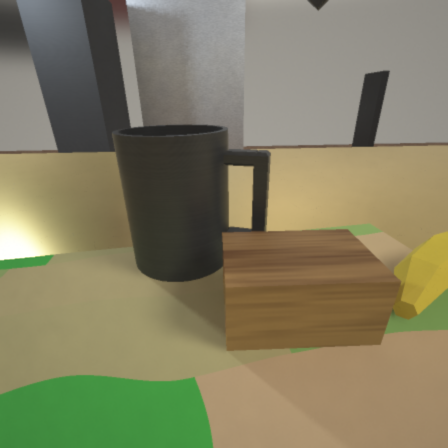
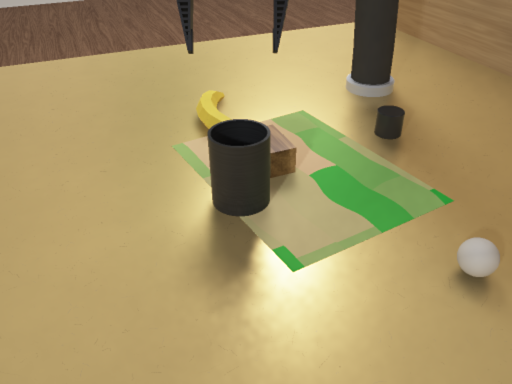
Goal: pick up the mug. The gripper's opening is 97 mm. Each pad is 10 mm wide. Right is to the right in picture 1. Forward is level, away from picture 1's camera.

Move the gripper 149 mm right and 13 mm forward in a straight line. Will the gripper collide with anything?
No
